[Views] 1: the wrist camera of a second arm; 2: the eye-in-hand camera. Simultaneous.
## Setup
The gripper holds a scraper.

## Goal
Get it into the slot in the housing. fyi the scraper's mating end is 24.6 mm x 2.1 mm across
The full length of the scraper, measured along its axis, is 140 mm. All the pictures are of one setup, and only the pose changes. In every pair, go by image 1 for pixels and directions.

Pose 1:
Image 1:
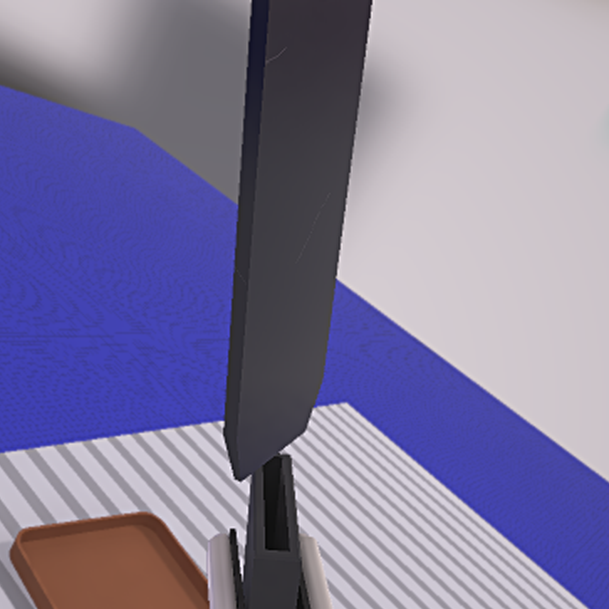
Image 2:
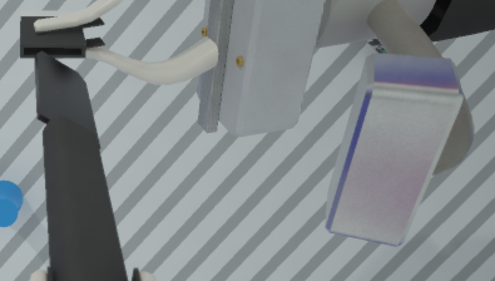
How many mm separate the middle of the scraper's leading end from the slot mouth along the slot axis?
9 mm

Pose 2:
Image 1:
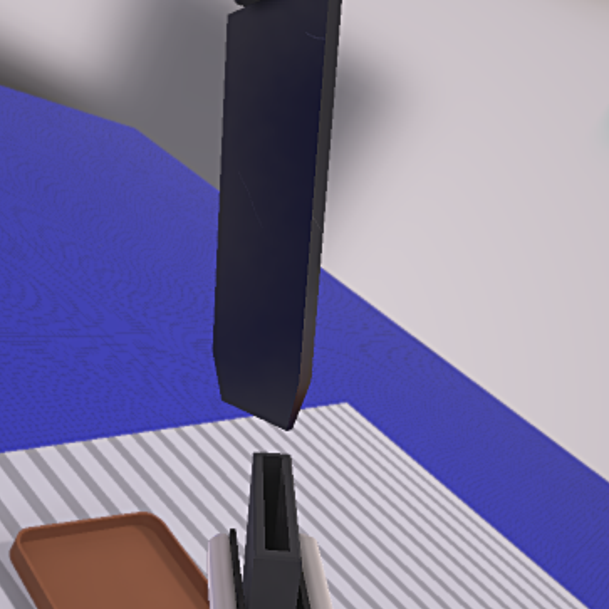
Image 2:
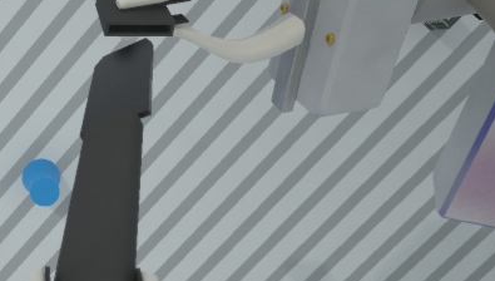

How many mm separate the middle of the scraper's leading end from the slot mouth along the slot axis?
11 mm

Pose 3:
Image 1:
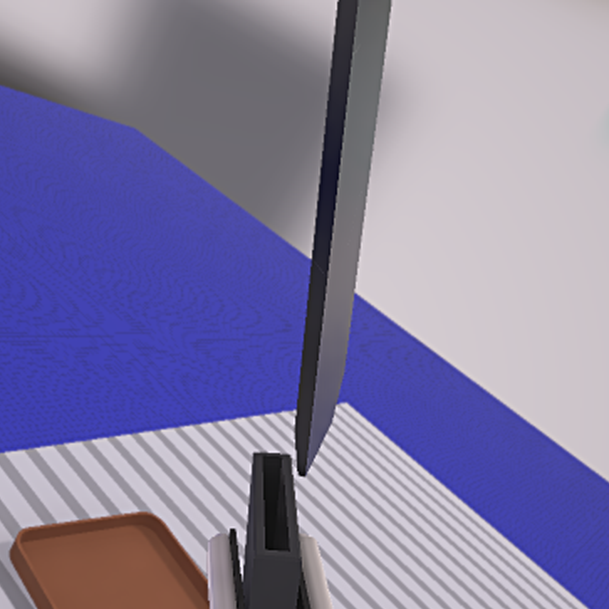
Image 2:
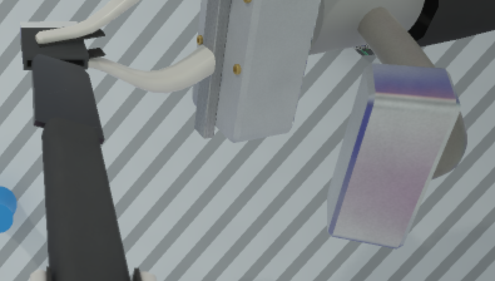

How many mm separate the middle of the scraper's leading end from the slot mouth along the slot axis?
10 mm

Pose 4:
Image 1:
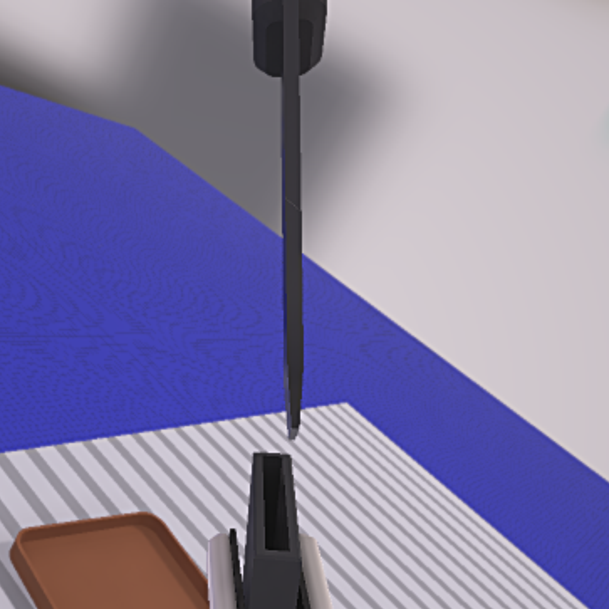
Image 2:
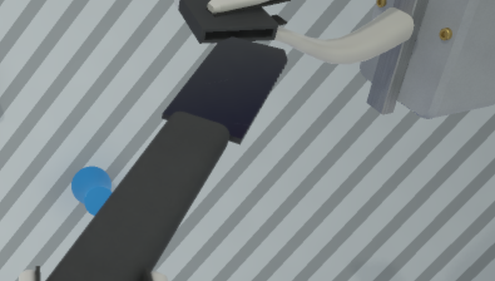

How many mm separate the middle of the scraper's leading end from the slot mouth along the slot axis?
13 mm
